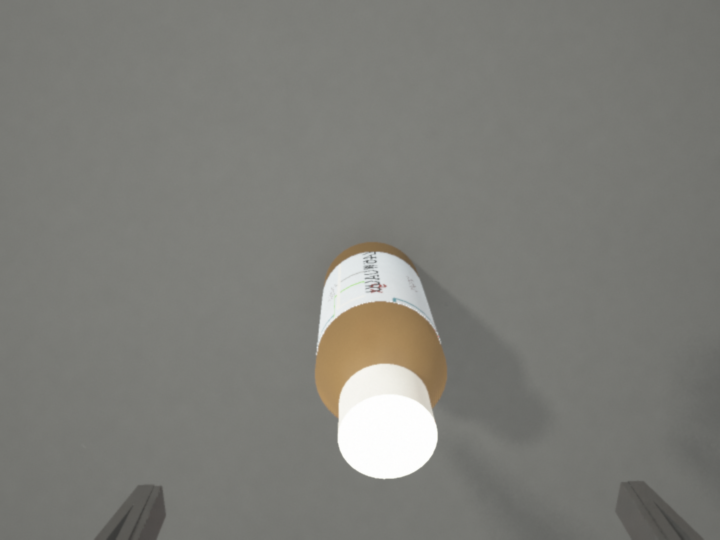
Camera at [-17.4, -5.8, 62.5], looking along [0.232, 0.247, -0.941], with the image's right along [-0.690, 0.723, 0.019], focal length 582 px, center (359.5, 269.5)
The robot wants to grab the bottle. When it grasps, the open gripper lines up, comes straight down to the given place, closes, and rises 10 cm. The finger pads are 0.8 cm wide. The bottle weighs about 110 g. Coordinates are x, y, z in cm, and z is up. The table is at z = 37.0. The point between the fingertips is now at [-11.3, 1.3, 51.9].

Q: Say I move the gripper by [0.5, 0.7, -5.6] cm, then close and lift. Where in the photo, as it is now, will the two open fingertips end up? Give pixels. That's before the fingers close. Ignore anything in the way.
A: [224, 395] and [541, 394]

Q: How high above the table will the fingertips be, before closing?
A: 9.3 cm

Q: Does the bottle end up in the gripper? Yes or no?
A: Yes

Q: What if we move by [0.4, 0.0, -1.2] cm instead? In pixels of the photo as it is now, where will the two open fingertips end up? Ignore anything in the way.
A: [168, 475] and [583, 472]

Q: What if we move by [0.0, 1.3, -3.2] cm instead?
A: [236, 444] and [596, 442]

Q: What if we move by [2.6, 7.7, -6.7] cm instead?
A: [341, 525] and [610, 522]

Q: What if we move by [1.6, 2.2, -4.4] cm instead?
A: [232, 466] and [558, 464]
